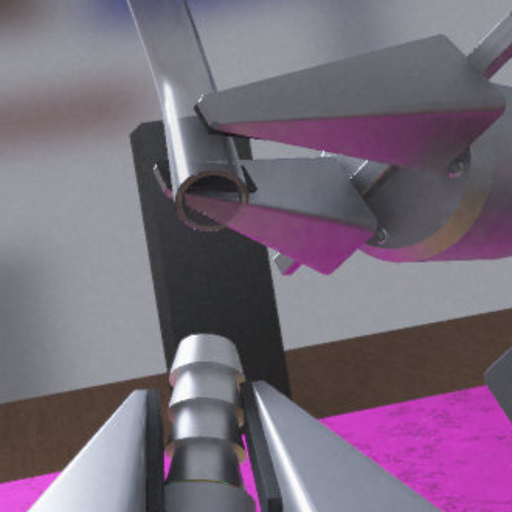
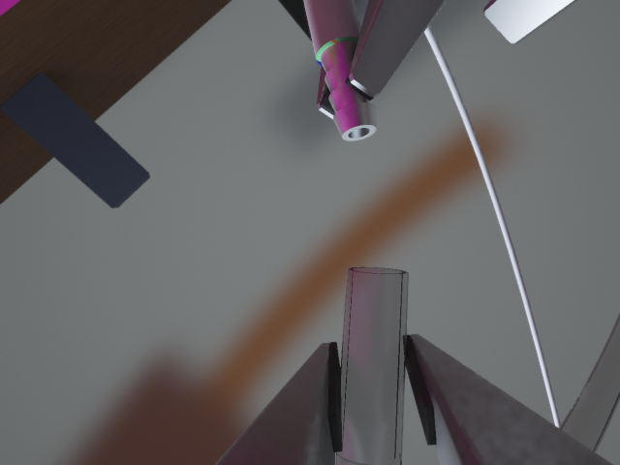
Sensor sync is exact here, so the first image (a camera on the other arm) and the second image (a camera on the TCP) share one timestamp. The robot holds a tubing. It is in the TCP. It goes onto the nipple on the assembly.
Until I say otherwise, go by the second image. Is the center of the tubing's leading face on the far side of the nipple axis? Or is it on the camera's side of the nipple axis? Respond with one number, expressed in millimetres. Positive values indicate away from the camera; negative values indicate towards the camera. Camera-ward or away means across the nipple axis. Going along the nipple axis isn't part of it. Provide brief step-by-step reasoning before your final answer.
The second image: leading end at [377, 270], nipple at [359, 133]
The first image: leading end at [211, 201], nipple at [207, 349]
Let g be the gap along the axis, d the offset away from the second image's camera, and s the offset to the right in the second image
s ≈ -3.7 mm
In the second image it looks 40.1 mm out along the axis: 0.92 g + 0.39 d + 0.01 s = 40.1
In the first image it looks 0.3 mm across the axis (right is positive): -0.83 d + 0.56 s = 0.3
Solving: g = 44.8 mm, d = -2.9 mm
Final answer: -2.9

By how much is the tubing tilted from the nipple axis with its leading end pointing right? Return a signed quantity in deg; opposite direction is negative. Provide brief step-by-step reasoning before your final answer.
Leading end at [377, 270]
50 mm back along its center line: [368, 451]
If it were straight, that would be at [417, 450]
The difference has a component of 48.0 px left
At about 3.66 px/mm, that's 48.0 / 3.66 = 13.1 mm
Its back end leans asin(13.1 / 50) = 15° that way, so its leading end points right
Final answer: 15
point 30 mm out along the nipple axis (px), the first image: [209, 234]
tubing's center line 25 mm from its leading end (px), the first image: [201, 152]
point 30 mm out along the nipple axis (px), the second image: [379, 222]
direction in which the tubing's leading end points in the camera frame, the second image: [0.08, -0.98, 0.18]
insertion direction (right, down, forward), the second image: [-0.19, -0.96, 0.20]
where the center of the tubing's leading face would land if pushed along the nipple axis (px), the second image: [346, 132]
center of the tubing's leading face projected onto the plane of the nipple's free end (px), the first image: [209, 362]

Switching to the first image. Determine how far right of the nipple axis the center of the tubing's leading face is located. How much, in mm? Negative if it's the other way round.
0.3

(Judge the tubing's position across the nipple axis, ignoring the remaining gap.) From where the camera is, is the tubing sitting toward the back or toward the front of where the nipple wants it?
back

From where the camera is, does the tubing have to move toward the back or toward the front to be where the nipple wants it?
front
